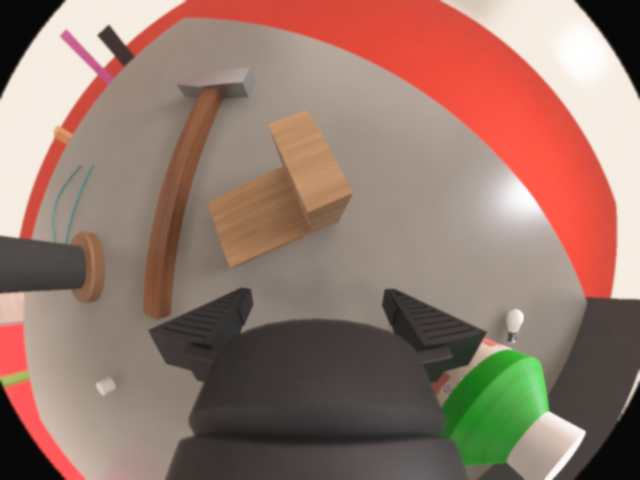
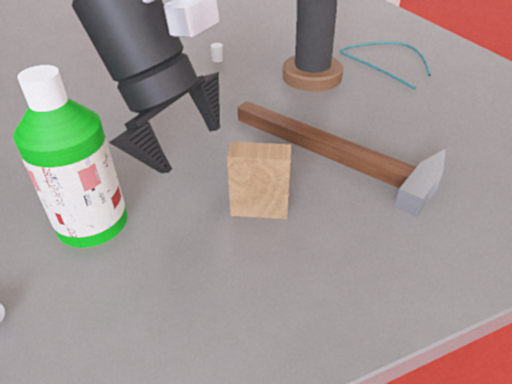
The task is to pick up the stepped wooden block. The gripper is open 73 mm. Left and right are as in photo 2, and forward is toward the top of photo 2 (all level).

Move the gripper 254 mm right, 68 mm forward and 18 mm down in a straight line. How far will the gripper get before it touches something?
About 55 mm
